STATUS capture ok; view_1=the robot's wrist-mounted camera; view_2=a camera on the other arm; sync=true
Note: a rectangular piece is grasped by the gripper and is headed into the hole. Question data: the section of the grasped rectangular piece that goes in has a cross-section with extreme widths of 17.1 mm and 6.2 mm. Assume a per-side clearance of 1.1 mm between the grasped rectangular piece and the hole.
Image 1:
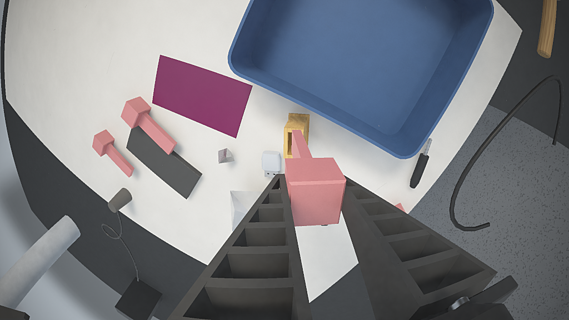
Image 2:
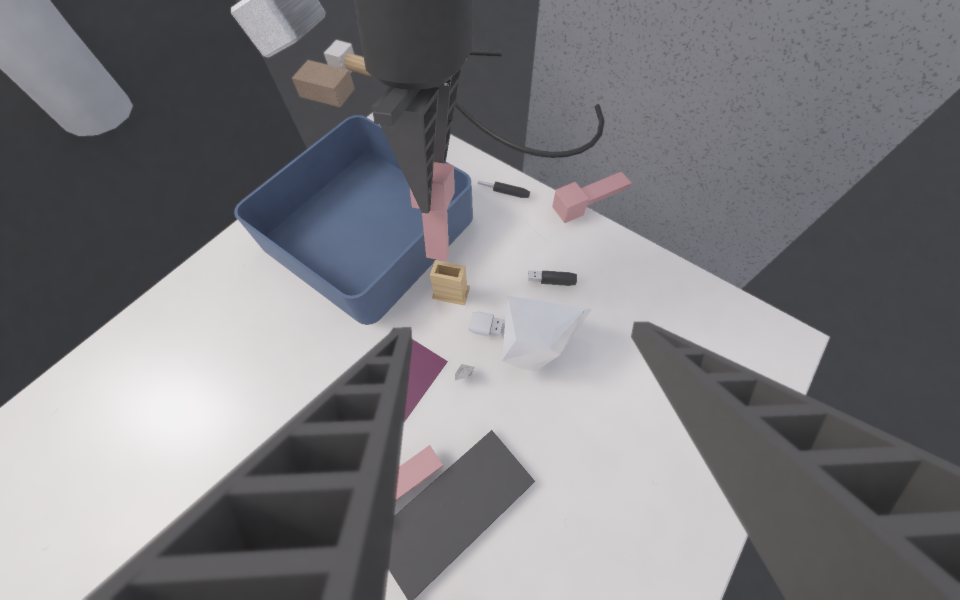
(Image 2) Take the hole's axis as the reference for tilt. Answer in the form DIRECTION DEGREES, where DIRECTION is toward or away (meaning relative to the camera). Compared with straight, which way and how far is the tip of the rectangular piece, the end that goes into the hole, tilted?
toward 13
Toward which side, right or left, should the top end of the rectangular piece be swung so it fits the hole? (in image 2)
left
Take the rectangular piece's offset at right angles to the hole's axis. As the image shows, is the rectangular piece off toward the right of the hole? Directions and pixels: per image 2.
No
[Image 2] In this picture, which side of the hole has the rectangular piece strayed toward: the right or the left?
It has strayed toward the left.
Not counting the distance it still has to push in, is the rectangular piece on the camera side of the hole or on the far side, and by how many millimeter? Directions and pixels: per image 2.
On the far side, 7 mm.
